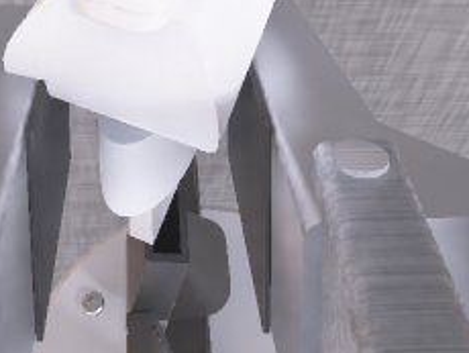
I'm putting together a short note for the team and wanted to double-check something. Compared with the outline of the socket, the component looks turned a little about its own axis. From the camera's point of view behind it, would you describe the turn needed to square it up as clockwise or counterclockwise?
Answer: Counterclockwise
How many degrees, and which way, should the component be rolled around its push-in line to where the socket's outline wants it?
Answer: 24° counterclockwise.
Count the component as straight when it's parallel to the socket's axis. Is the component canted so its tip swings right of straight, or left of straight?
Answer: Right
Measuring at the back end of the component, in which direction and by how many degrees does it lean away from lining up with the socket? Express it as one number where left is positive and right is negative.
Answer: +9°
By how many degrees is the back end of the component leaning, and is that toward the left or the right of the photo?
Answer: 9°, toward the left.
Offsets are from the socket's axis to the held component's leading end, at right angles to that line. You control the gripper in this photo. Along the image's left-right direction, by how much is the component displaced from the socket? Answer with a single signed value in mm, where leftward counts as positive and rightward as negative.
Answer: +1 mm
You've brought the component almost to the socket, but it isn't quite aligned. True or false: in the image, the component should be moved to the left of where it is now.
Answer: False
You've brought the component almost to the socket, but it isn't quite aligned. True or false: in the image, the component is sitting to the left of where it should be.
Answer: True
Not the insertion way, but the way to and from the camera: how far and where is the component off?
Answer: 2 mm too close to the camera
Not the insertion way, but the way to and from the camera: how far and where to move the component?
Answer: 2 mm farther from the camera
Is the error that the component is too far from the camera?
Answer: No
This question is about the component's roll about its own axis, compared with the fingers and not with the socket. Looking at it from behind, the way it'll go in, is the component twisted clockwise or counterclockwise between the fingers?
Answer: clockwise
